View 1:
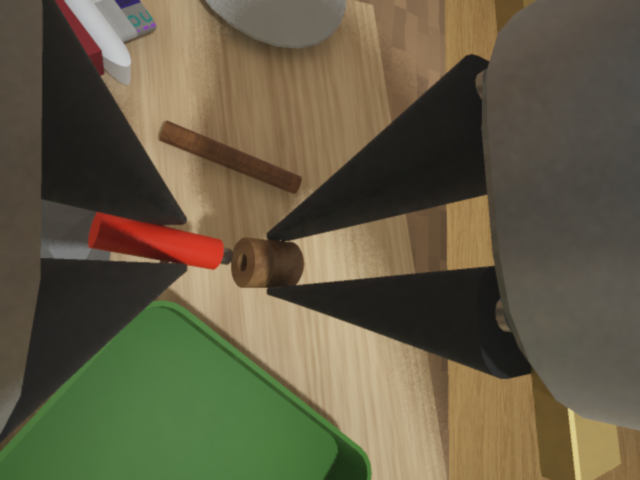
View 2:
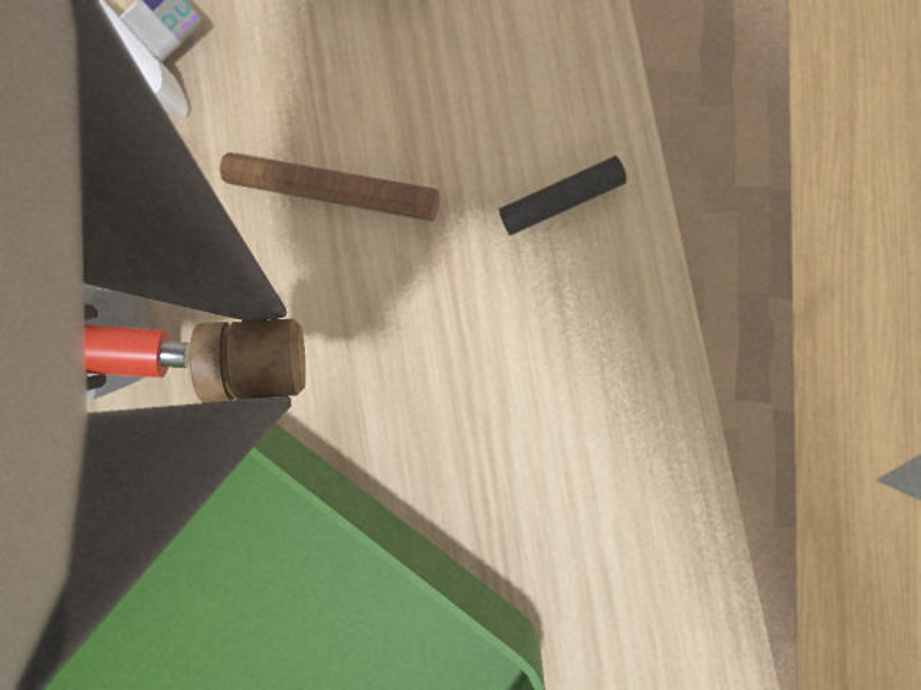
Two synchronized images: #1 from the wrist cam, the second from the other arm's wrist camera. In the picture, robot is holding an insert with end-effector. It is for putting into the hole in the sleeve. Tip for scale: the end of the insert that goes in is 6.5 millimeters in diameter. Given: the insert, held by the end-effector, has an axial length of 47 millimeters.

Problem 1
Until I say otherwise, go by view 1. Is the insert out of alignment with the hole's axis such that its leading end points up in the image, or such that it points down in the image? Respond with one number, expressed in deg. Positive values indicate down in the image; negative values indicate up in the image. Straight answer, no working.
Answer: 8
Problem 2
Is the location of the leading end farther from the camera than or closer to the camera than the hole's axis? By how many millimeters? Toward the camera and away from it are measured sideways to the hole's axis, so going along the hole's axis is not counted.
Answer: 4.0 mm farther
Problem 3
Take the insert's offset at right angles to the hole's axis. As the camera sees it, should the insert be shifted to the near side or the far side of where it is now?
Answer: the near side
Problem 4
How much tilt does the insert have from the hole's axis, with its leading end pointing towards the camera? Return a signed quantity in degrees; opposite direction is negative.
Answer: -1
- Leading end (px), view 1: (228, 257)
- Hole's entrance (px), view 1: (242, 262)
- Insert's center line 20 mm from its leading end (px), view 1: (178, 246)
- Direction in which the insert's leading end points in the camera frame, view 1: [0.73, 0.21, 0.65]
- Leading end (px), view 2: (188, 355)
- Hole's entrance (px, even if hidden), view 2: (200, 362)
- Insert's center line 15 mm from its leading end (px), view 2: (121, 351)
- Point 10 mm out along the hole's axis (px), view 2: (156, 365)
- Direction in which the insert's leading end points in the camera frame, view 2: [0.98, 0.07, 0.21]
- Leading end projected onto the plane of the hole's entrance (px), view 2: (204, 354)
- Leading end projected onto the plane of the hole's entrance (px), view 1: (237, 257)
